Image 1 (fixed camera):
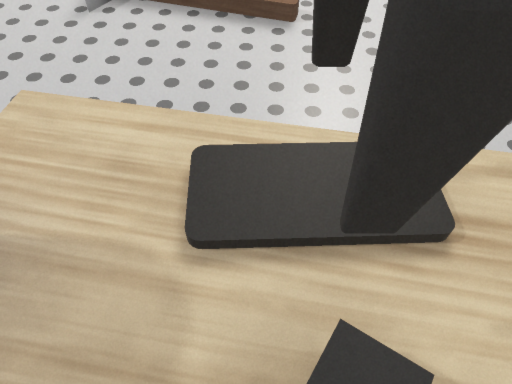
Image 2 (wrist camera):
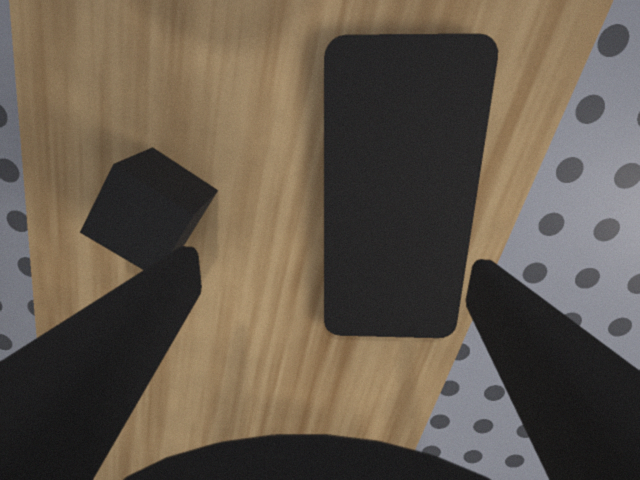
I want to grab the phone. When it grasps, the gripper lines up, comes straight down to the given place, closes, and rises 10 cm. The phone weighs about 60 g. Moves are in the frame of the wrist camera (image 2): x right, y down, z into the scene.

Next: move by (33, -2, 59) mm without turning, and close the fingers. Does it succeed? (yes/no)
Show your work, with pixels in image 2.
Open fingertips: (314, 256) and (494, 264)
Their height above the table: 19 mm
Way in: clear.
Between the pads: nothing. They close 10 mm short of it.
Answer: no
